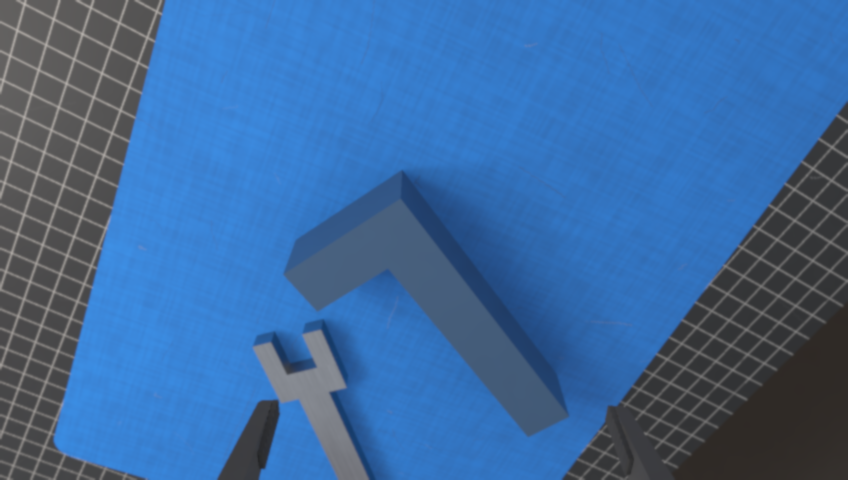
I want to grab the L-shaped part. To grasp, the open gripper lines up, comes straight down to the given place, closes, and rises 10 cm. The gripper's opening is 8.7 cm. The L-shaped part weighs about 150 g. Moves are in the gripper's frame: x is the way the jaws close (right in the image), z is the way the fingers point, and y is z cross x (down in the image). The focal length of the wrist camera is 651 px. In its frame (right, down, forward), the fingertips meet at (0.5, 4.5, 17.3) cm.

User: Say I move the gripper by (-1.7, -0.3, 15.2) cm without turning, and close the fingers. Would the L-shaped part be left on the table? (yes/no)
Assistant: yes

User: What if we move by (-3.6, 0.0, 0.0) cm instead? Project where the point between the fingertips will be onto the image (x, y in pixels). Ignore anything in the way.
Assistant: (306, 406)

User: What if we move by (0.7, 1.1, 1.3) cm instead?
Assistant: (466, 410)
